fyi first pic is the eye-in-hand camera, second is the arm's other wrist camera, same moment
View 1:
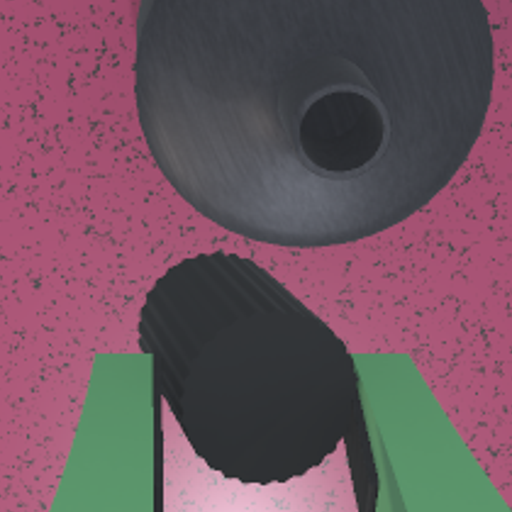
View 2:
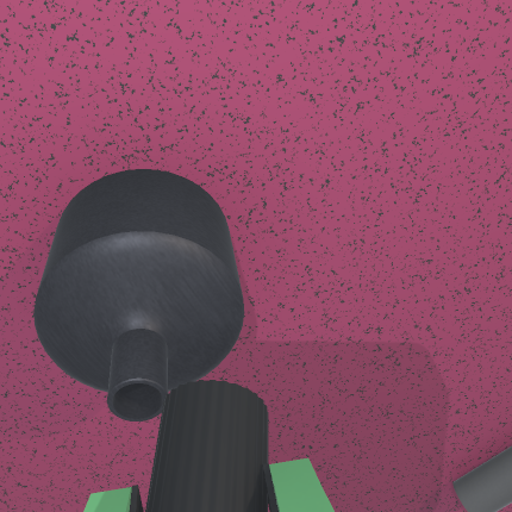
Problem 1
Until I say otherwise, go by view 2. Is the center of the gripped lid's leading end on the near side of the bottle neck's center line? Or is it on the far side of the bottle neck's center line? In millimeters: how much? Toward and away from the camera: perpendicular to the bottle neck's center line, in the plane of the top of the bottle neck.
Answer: 22.2 mm to the near side
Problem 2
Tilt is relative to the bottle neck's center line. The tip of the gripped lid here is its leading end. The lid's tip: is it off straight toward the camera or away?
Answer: Toward, by 10°.
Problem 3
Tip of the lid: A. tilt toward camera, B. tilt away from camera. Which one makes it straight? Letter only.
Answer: B
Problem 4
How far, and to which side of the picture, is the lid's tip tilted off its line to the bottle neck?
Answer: 10° to the right
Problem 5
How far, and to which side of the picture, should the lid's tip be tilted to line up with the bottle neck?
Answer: 10° to the left
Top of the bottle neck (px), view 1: (341, 132)
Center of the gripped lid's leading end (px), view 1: (212, 326)
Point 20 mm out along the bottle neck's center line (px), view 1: (366, 177)
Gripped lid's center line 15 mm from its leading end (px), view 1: (243, 364)
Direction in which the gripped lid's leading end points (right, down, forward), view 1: [-0.19, -0.19, 0.96]
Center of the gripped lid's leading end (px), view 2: (215, 410)
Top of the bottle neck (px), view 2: (137, 401)
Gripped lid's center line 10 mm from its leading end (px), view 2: (210, 464)
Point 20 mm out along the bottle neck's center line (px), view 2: (134, 480)
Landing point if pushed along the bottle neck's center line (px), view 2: (206, 327)
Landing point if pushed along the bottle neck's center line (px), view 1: (204, 258)
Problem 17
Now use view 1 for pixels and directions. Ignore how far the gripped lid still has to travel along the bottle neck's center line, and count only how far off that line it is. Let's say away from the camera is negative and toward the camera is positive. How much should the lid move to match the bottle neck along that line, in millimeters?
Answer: +13.0 mm
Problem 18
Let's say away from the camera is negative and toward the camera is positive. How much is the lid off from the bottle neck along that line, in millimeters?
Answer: -13.0 mm
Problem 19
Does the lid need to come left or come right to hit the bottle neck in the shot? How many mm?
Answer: Right, 24.4 mm
